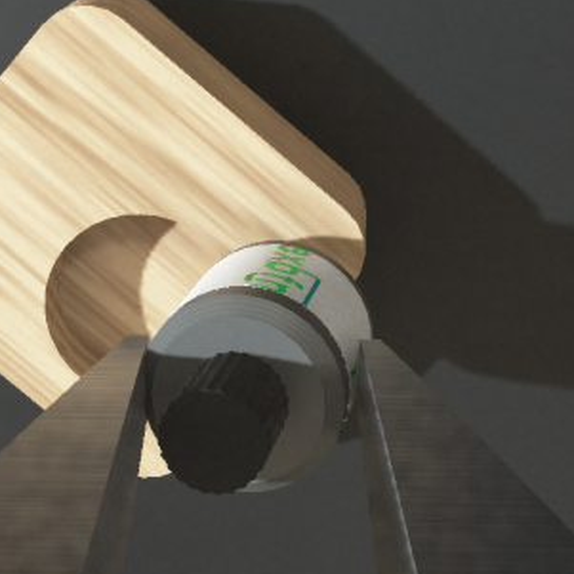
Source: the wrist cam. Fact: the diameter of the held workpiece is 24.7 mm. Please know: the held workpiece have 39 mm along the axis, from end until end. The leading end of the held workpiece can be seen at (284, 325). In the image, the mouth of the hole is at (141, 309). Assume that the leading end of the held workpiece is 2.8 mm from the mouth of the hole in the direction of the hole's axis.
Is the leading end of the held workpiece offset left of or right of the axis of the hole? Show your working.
Leading end at (284, 325), hole at (141, 309)
Gap along the axis ≈ 2.8 mm
Pushed straight in, it lands at (285, 318)
Its miss has a component of 139.1 px right
Scale that way ≈ 7.35 px/mm
Offset = 139.1 / 7.35 = 18.9 mm
So: right
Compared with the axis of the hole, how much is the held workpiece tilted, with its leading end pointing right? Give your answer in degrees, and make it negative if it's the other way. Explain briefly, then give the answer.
Leading end at (284, 325)
30 mm back along its center line: (232, 409)
If it were straight, that would be at (267, 413)
The difference has a component of 34.7 px left
At about 8.75 px/mm, that's 34.7 / 8.75 = 4.0 mm
Its rear end leans asin(4.0 / 30) = 8° that way, so its leading end points right
So: 8
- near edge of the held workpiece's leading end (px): (307, 256)
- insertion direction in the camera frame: [0.08, -0.25, 0.96]
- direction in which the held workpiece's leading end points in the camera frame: [0.21, -0.24, 0.95]
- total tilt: 8°
